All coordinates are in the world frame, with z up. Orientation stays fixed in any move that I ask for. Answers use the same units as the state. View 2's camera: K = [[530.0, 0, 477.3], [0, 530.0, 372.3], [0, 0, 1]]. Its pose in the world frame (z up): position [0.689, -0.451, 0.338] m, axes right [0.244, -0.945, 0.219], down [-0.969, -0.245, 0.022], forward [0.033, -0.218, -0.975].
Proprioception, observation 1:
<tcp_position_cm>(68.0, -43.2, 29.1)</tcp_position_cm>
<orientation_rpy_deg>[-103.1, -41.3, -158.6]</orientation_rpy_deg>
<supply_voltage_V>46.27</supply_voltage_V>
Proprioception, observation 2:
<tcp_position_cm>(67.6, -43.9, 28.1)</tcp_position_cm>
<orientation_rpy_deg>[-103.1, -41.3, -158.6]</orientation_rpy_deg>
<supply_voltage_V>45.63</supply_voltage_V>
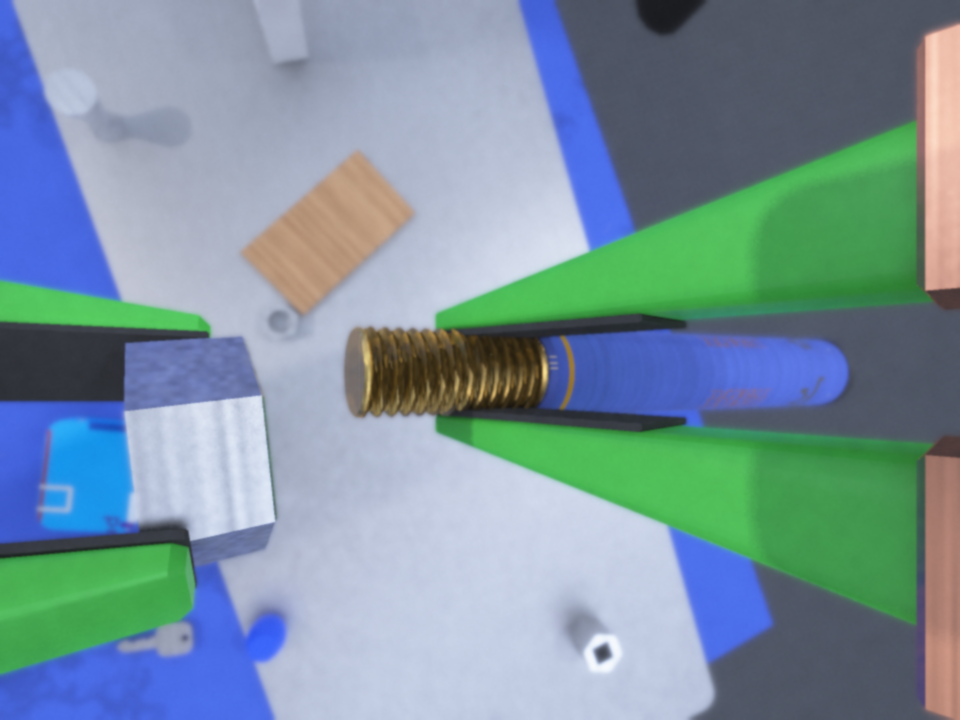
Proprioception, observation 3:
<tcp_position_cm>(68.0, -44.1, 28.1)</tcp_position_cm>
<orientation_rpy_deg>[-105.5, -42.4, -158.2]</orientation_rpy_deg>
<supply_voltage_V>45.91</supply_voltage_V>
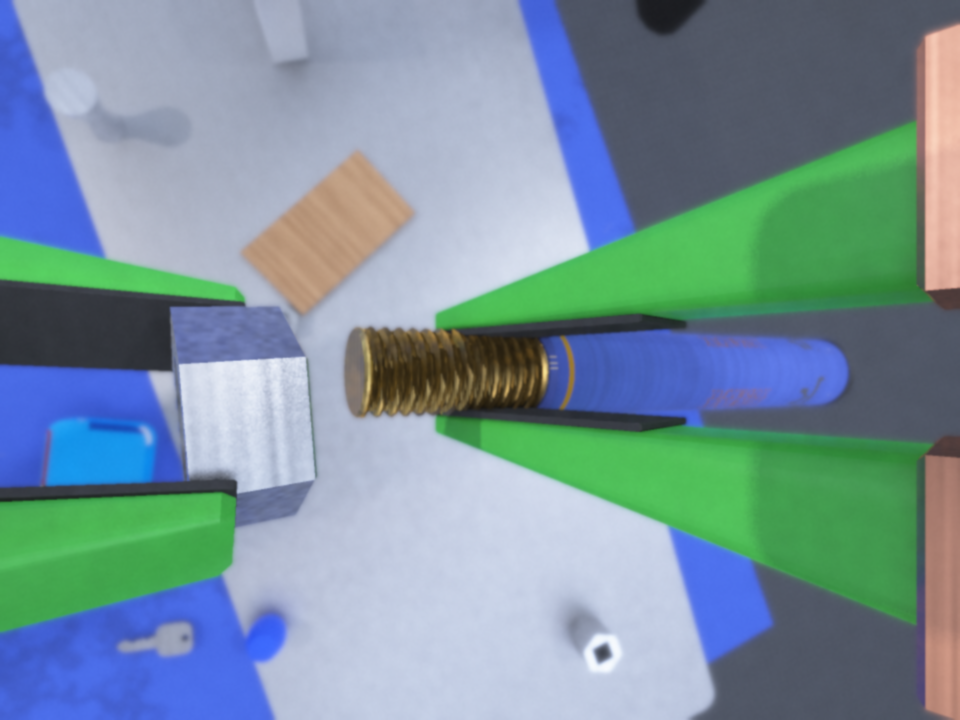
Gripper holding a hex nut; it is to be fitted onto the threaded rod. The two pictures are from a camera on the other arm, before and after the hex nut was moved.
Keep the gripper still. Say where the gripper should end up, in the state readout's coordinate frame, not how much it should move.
(68.0, -44.1, 28.1)
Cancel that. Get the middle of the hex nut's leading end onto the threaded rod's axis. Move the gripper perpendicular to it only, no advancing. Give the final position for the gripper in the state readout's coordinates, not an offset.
(68.3, -43.8, 27.4)
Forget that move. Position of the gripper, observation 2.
(67.6, -43.9, 28.1)
